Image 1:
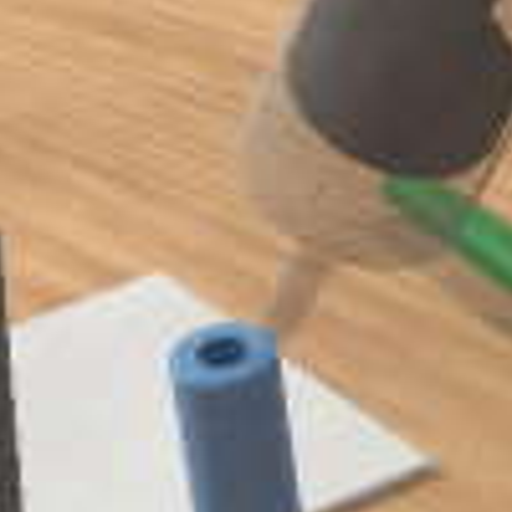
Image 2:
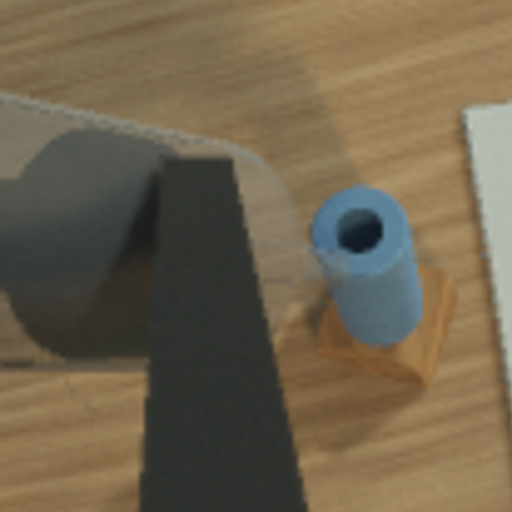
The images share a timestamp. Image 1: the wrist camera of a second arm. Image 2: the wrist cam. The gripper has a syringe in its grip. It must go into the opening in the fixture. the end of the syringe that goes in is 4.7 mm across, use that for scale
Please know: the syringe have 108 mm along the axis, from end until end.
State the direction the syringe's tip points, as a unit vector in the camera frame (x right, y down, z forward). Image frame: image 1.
[-0.24, 0.72, 0.65]

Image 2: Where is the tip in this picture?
(336, 268)

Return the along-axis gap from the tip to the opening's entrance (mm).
2

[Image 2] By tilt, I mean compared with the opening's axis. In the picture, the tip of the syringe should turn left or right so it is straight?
left

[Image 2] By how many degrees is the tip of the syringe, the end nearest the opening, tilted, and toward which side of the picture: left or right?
29° to the right

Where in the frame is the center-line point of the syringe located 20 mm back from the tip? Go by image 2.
(224, 258)

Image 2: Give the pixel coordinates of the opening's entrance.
(359, 230)

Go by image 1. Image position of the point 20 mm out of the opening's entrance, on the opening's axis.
(195, 176)

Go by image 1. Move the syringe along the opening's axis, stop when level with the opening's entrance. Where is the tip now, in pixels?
(279, 345)

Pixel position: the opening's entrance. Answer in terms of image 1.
(222, 352)

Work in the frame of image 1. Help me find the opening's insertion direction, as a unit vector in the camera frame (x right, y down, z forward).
[0.16, 0.91, 0.39]

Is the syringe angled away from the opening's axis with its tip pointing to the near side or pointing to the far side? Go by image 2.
Far side

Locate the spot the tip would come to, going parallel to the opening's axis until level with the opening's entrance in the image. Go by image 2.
(339, 275)

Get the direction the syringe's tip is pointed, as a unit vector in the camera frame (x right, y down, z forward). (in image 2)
[0.62, 0.22, 0.75]

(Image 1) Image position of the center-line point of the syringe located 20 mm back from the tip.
(341, 197)

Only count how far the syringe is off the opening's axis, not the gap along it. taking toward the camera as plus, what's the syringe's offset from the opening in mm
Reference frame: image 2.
+4 mm

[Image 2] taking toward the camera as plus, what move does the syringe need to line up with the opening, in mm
-4 mm

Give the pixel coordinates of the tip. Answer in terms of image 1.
(276, 328)

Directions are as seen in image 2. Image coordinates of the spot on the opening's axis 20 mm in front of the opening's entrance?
(336, 155)

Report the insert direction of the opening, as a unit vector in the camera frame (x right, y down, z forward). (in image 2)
[0.22, 0.53, 0.82]
